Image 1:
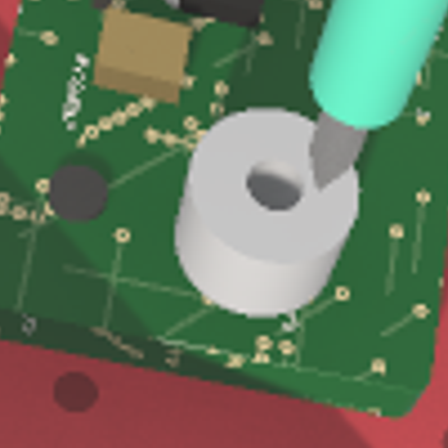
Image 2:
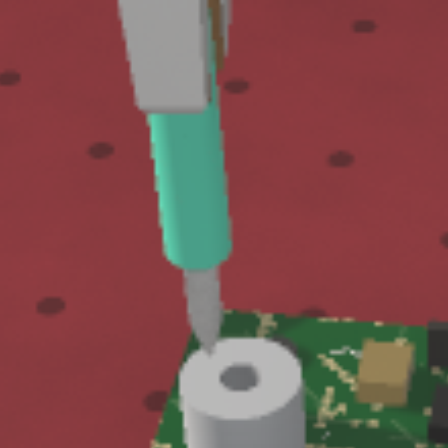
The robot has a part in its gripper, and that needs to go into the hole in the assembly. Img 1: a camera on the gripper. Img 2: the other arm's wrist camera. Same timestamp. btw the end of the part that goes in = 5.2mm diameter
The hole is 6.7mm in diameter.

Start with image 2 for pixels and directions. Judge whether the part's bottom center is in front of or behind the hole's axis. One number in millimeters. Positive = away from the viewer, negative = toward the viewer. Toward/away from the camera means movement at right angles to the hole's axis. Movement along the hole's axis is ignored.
-3.1

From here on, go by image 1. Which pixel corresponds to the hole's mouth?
[275, 185]

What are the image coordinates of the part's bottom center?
[319, 186]

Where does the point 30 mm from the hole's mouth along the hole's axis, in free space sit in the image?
[324, 41]

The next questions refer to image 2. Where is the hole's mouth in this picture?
[240, 377]

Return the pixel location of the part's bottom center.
[209, 355]

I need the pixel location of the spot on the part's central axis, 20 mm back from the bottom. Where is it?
[199, 257]

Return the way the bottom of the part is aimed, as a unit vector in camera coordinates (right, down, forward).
[0.02, 0.71, 0.70]

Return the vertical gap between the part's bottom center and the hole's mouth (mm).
7.9 mm

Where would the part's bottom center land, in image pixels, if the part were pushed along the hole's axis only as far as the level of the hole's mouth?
[213, 392]

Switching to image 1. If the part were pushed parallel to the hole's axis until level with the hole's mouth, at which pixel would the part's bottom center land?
[306, 219]

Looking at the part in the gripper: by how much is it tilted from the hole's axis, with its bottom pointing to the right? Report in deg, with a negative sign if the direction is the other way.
0

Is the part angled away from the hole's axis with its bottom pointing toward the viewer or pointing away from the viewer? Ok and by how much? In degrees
0 degrees
